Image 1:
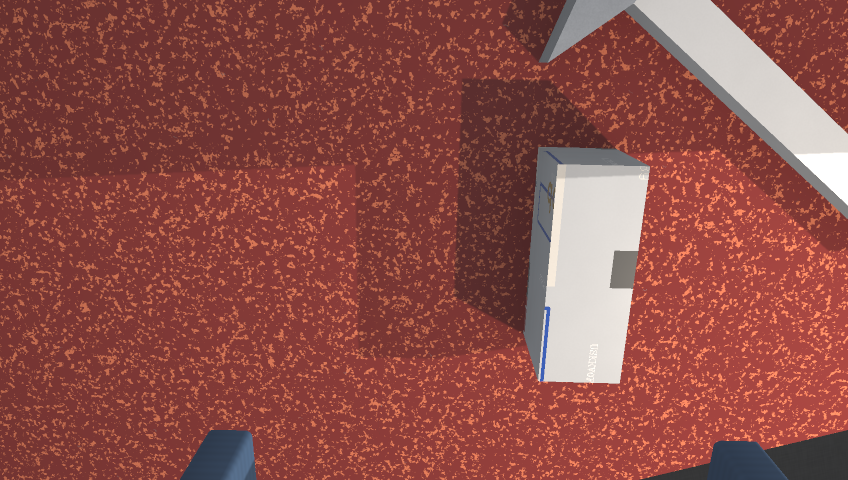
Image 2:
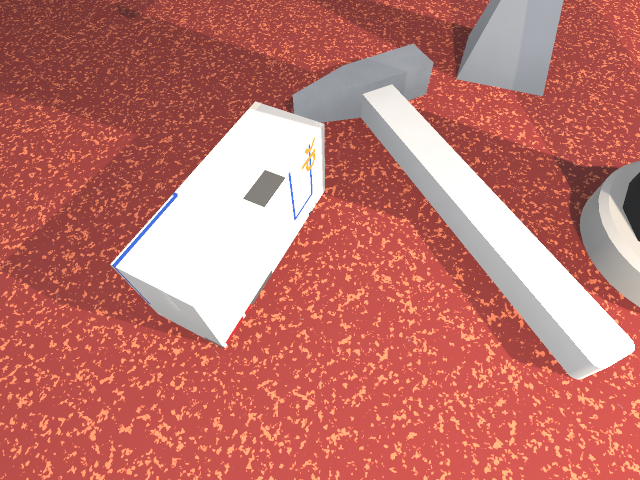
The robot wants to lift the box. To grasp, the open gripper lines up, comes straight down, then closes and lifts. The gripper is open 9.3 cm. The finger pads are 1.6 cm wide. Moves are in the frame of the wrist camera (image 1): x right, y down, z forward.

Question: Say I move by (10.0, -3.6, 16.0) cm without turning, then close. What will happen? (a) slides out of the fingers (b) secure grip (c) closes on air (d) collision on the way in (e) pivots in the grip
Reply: d

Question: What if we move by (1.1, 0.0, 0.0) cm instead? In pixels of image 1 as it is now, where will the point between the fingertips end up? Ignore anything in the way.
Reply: (532, 473)
